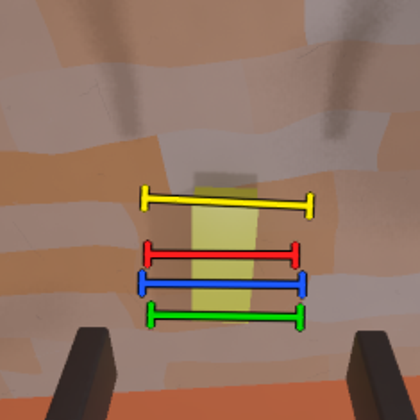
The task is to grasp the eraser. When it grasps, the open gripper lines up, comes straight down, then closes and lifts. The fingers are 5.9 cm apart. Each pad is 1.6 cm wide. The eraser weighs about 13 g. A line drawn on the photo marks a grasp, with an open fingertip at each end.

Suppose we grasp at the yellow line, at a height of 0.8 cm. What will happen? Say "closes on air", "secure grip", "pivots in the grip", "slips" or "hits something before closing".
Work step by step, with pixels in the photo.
Open fingertips: (144, 198) and (309, 205)
Way in: clear.
The fingers overlap it by 0.4 cm from their tips.
Width at the pads: 2.2 cm
Once gripped, the pads press on it head-on.
Weight: about 13 g
Center of mass: (223, 258), 2.6 cm horizontally from the middle of where it's gripped
The pads can hold that.
Answer: secure grip
